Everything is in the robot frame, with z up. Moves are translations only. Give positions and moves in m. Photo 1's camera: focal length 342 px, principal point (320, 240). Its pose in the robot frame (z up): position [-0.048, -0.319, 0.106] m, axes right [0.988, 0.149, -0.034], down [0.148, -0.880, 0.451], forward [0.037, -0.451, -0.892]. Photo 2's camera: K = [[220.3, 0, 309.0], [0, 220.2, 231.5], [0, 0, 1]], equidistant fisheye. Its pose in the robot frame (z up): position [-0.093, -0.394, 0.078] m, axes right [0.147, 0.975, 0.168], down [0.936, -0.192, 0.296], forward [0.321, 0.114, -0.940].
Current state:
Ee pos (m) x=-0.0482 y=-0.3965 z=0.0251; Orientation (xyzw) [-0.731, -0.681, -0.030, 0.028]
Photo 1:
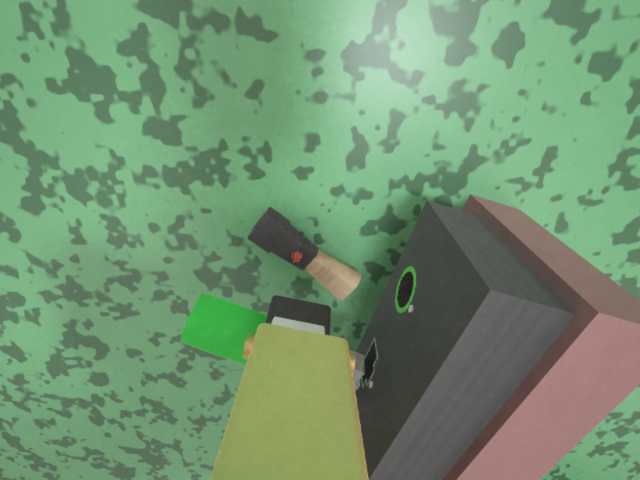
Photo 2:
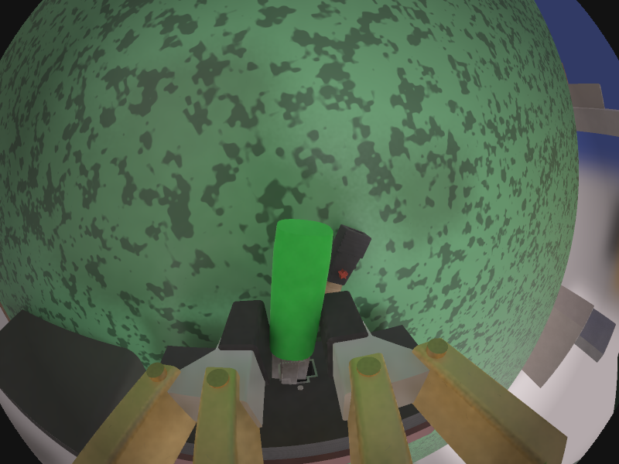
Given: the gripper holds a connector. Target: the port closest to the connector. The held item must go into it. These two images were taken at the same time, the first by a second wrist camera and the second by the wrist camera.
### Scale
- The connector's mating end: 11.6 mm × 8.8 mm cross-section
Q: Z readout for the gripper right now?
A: 0.0251
